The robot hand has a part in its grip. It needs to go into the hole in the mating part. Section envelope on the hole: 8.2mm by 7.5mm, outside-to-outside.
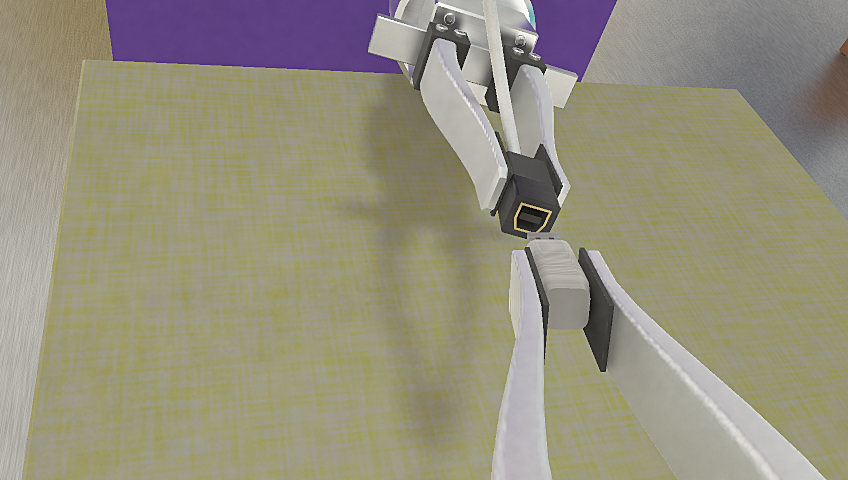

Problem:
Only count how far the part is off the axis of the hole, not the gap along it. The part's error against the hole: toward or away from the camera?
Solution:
Away
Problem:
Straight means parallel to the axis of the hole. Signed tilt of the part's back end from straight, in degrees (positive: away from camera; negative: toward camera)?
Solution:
-14°
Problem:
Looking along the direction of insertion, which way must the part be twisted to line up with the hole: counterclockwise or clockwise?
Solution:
clockwise
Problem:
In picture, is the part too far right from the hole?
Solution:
Yes
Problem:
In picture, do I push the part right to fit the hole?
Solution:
No
